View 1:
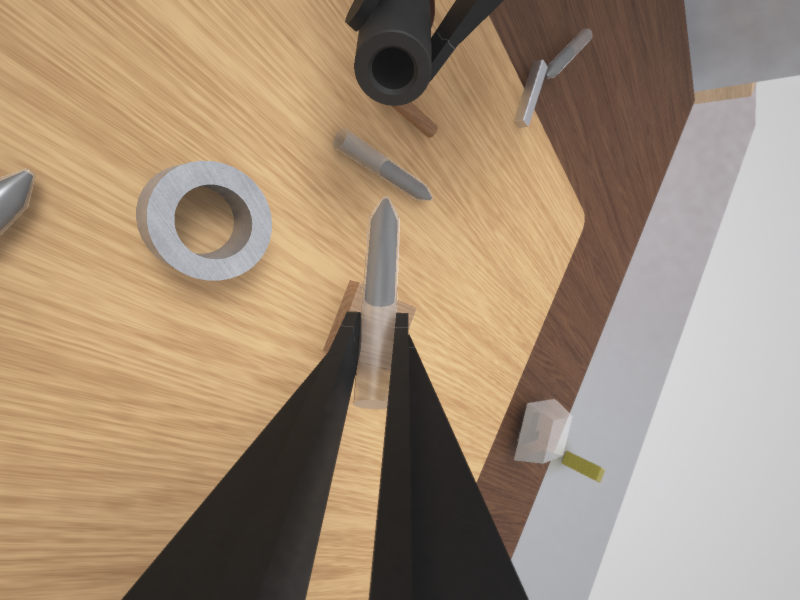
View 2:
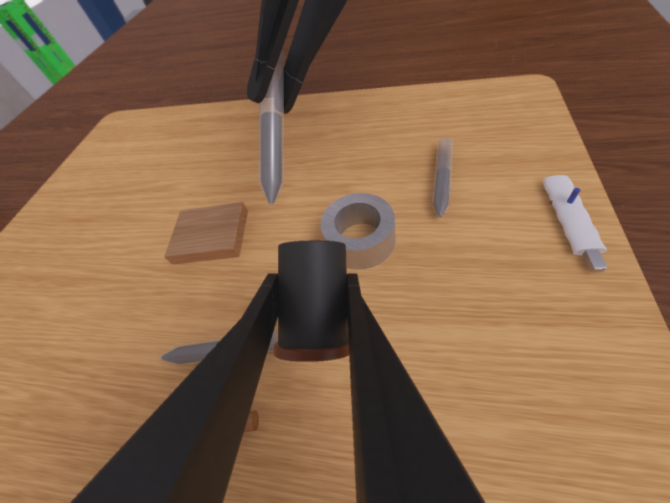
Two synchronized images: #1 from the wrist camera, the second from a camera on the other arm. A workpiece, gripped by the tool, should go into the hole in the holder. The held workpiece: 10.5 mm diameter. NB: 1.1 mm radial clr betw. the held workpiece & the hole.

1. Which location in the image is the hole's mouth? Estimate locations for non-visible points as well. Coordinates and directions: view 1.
(392, 71)
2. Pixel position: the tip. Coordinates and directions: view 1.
(385, 198)
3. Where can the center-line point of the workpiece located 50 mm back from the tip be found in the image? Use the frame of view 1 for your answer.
(377, 333)
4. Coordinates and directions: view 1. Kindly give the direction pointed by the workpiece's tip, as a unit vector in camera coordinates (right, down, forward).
[0.02, -0.88, 0.47]
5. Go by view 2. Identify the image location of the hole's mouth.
(312, 244)
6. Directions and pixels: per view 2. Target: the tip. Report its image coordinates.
(271, 204)
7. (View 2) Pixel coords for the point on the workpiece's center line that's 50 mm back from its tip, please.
(271, 94)
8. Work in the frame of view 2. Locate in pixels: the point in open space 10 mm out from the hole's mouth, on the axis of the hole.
(311, 216)
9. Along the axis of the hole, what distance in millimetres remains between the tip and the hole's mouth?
20.8 mm
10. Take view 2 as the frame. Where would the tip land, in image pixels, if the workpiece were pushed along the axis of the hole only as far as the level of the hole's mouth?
(271, 253)
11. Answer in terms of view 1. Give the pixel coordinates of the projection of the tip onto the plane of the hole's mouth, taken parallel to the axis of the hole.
(388, 155)
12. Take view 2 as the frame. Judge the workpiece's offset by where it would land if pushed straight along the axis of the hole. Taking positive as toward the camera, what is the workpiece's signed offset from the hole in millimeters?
-27.7 mm
